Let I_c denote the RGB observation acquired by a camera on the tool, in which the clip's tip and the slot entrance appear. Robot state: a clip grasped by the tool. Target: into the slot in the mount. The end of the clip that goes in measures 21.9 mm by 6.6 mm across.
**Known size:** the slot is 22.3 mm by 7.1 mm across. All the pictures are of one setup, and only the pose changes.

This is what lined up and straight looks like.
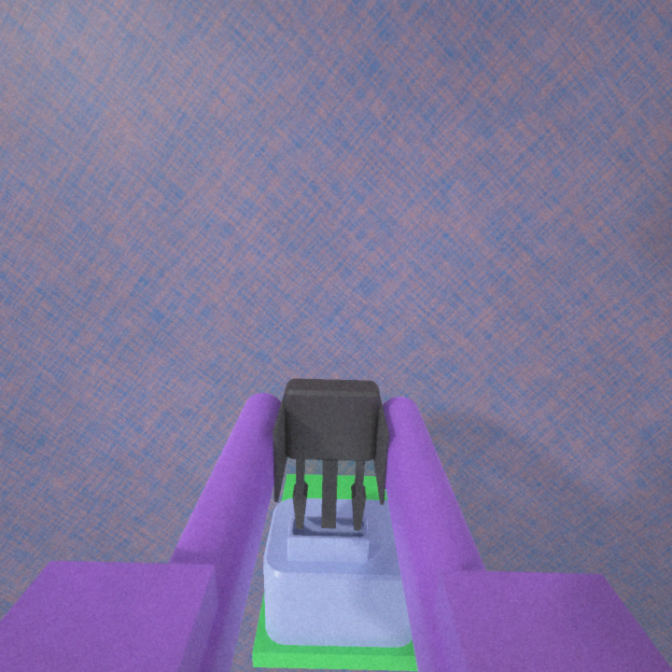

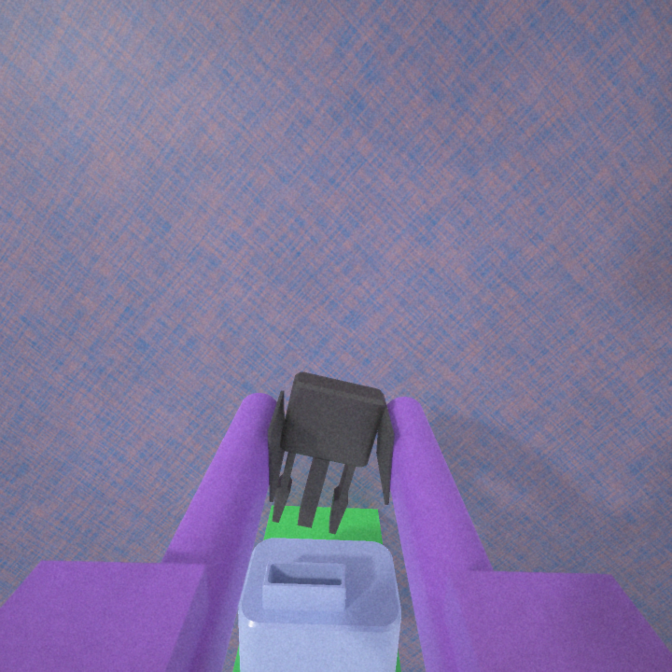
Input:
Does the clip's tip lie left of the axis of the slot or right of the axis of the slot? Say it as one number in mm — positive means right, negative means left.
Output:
-1
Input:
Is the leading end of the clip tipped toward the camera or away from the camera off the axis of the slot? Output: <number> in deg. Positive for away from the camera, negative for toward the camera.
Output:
1
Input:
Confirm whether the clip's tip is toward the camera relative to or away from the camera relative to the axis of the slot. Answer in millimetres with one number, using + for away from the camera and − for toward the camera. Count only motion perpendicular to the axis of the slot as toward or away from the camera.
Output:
5
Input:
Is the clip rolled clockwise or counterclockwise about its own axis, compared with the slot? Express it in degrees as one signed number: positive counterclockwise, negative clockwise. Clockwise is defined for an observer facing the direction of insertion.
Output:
0
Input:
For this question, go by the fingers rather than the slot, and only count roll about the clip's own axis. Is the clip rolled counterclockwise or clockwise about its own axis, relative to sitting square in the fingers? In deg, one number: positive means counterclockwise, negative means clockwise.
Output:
0
